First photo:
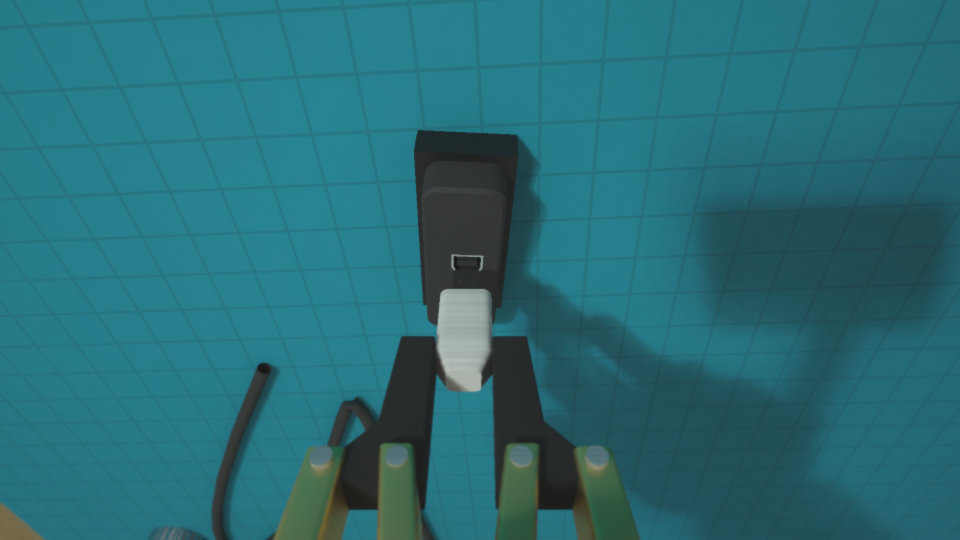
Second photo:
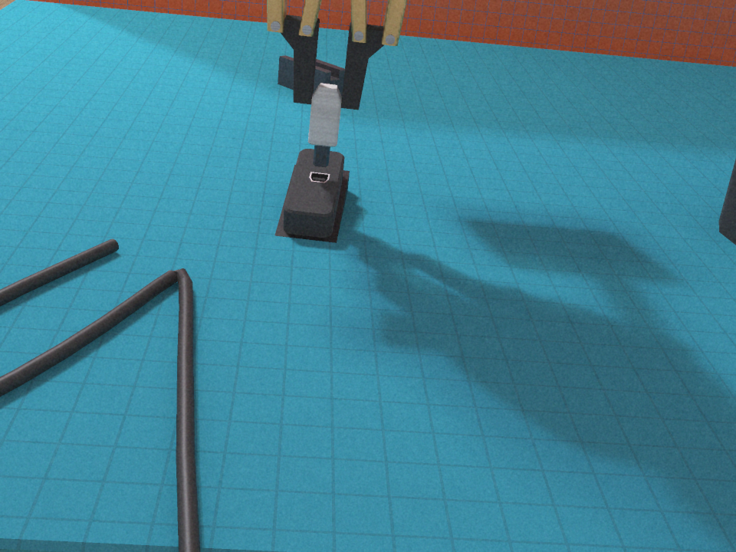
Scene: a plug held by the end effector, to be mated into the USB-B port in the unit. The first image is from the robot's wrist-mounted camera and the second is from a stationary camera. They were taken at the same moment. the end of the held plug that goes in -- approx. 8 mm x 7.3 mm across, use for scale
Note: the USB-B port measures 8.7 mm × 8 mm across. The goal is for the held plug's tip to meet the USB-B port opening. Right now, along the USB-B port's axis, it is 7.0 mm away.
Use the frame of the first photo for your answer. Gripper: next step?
Swing the plug's rear end 10° away from the camera, pivoting on its leading end. Roll it 2° clockwise, as seen from its rear end. Shift the plug 1 mm away from the camera. Then slide it straight in.
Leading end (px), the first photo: (466, 278)
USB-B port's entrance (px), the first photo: (467, 265)
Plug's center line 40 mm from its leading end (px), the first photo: (463, 377)
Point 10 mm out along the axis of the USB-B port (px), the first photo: (465, 288)
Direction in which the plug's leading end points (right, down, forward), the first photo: [0.00, -0.61, 0.79]
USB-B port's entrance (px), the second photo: (319, 177)
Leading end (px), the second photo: (320, 164)
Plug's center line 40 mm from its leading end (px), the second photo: (328, 88)
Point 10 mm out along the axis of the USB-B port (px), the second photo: (320, 160)
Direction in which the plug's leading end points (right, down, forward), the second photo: [-0.11, 0.89, 0.43]
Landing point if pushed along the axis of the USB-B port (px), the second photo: (319, 176)
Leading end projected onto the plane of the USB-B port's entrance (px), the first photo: (467, 262)
